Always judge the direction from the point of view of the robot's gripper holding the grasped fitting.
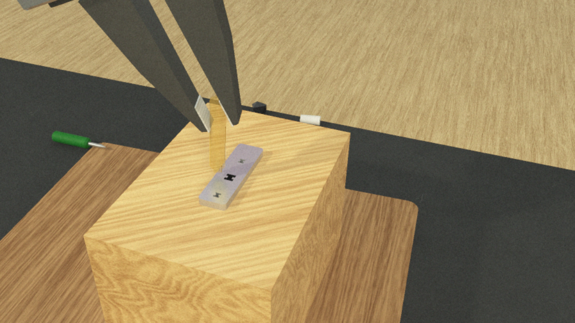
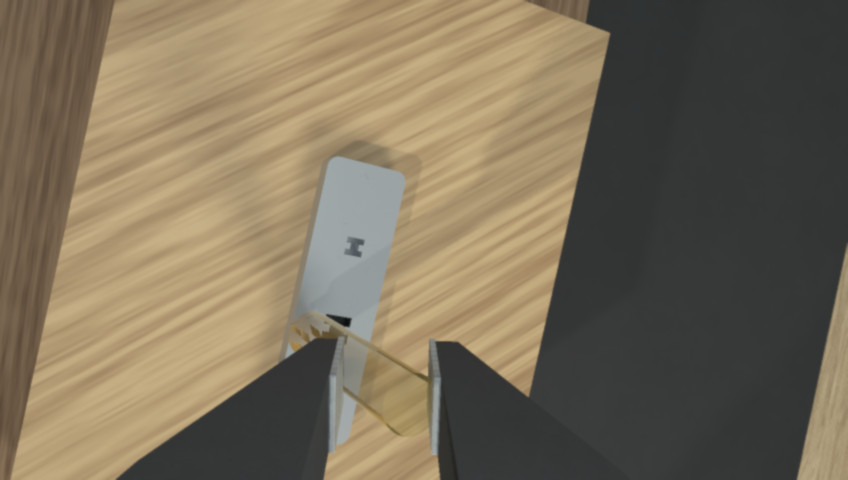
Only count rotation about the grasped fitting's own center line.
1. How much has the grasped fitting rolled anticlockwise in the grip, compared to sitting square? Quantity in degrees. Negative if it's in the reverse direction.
15
